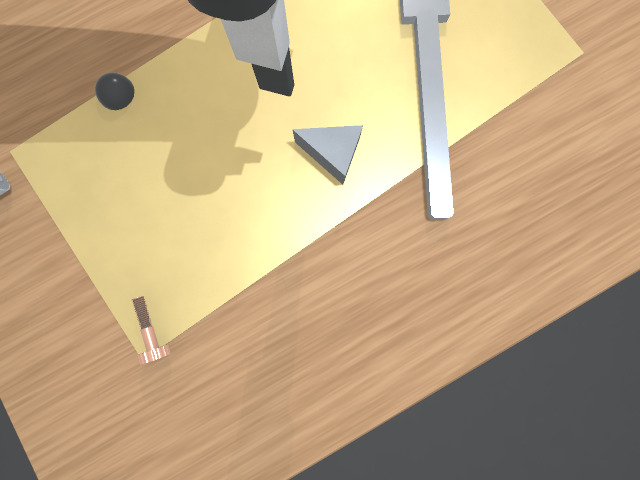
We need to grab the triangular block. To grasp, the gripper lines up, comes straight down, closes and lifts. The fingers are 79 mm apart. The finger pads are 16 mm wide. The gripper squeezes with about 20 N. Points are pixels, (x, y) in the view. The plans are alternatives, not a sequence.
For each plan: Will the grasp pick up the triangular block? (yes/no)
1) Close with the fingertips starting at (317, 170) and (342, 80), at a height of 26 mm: yes
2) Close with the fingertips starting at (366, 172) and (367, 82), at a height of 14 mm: no
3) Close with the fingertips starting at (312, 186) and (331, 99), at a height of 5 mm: yes
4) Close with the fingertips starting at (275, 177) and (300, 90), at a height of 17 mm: yes
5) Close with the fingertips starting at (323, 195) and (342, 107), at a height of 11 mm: yes
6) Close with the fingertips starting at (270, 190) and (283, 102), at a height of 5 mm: no
